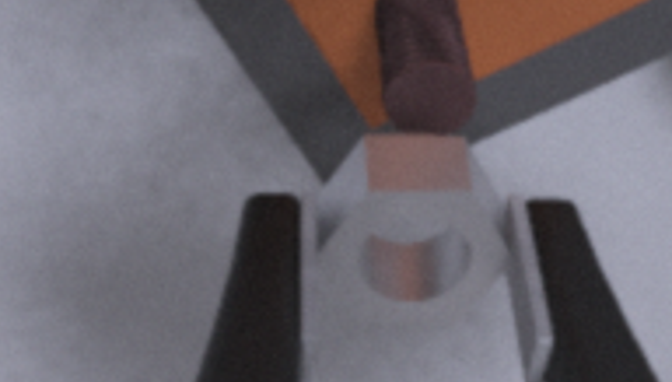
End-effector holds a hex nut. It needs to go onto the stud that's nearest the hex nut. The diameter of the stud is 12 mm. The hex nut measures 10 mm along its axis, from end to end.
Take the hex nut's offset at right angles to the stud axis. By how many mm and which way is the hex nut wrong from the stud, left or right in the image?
4 mm left
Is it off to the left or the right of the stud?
left
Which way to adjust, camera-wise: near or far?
Near.
